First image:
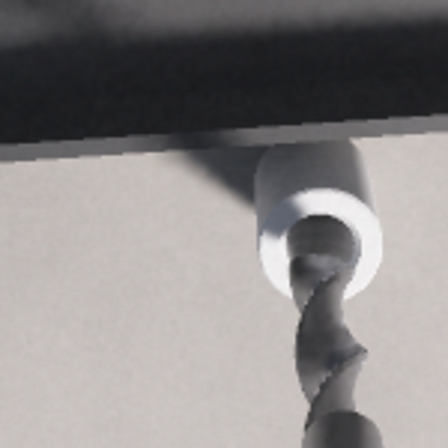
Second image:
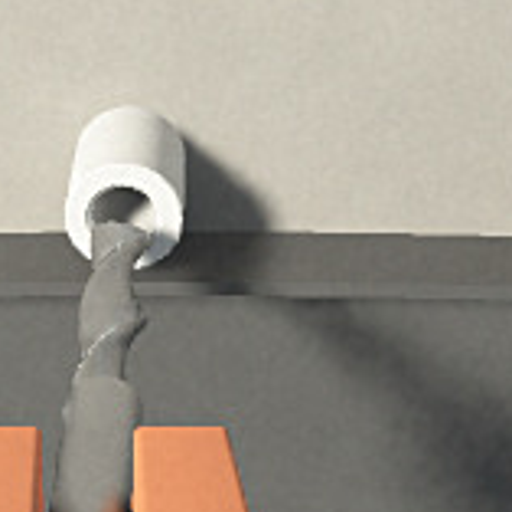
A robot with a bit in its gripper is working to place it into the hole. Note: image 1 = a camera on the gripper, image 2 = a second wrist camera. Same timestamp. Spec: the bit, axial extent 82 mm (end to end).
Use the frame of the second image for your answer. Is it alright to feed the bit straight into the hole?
Yes. It's lined up and straight, so slide it straight in.
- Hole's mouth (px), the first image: (320,248)
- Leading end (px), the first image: (322,268)
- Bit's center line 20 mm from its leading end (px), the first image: (329,337)
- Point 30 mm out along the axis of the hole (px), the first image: (332,350)
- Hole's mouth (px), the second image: (123,218)
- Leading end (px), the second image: (122,235)
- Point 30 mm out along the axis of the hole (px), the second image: (112,317)
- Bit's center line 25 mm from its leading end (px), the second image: (113,320)
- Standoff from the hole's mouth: 6 mm
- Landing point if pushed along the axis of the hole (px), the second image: (124,217)
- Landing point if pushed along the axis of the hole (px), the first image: (319,249)
